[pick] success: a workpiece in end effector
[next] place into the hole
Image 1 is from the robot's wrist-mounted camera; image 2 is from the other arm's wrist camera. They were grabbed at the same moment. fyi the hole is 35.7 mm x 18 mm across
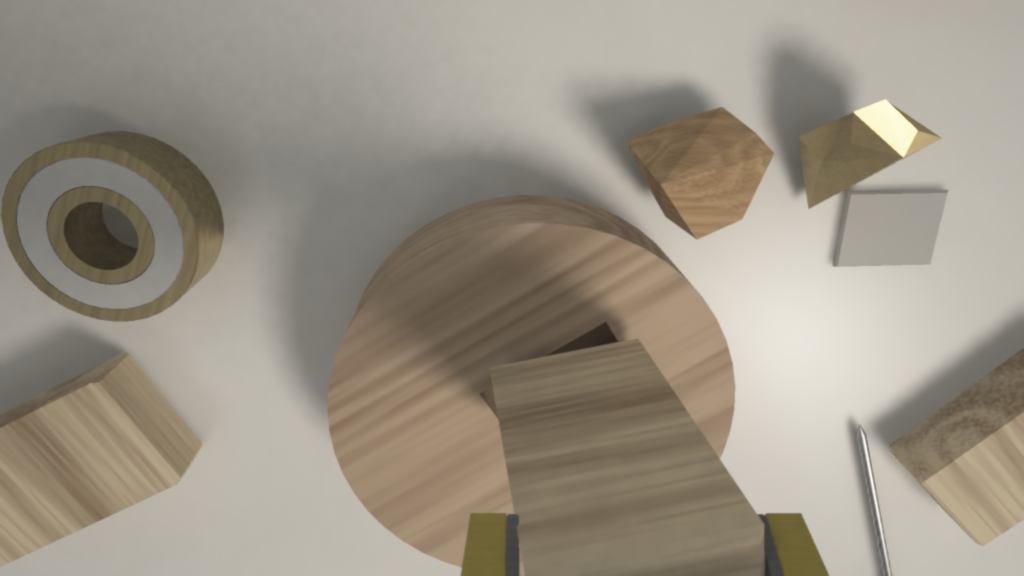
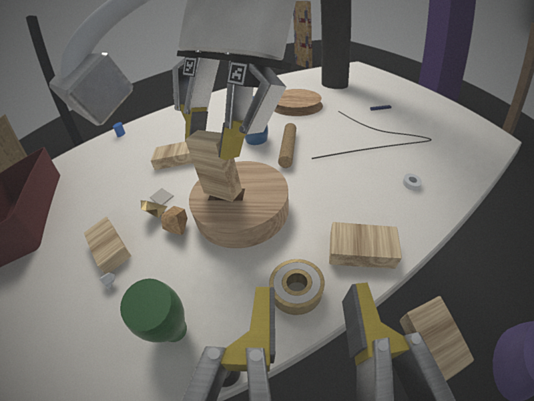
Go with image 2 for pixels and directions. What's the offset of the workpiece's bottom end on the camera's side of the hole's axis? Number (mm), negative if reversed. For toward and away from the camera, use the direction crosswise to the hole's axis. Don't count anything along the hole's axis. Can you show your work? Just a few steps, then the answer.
Image 2: tip at (222, 192), hole at (226, 194)
Image 1: tip at (567, 383), hole at (559, 385)
Let g be the gap along the axis, d the offset away from image 2's camera, and s the offset to the right in image 2
s ≈ -3.2 mm
In image 2 it looks 2.6 mm out along the axis: 0.75 g + 0.66 d + 0.01 s = 2.6
In image 1 it looks 2.0 mm across the axis (right is positive): 0.65 d - 0.76 s = 2.0
Solving: g = 4.1 mm, d = -0.7 mm
Answer: 0.7
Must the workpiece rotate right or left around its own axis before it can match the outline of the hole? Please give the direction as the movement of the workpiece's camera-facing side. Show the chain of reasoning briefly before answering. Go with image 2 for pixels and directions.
Across its tip, its midline runs from (218, 197) to (227, 187)
Matched to the hole, that would run from (221, 197) to (224, 187)
So it's rolled about 23° left
Answer: right
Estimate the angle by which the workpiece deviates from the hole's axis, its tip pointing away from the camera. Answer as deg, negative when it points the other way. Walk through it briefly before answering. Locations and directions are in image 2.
If it were straight, the workpiece would be seen about 49° from end-on
It's seen about 52° from end-on
Its tail end leans 52 - 49 = 3° farther from the camera, so its tip points closer to the camera
Answer: -3
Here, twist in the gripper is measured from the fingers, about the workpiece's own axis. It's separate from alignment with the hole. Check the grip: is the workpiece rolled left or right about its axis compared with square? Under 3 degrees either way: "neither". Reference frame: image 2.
right
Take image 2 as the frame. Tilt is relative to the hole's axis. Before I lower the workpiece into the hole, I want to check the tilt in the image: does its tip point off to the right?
Yes
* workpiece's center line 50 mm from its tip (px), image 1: (625, 532)
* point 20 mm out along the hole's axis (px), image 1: (571, 431)
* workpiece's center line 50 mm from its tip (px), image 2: (209, 149)
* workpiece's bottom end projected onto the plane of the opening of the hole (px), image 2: (223, 195)
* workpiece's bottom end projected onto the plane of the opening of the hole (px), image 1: (565, 374)
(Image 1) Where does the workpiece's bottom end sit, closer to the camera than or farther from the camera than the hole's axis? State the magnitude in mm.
closer, 2.5 mm
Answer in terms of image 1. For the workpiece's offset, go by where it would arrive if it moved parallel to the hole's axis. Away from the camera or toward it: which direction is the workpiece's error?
Toward the camera.
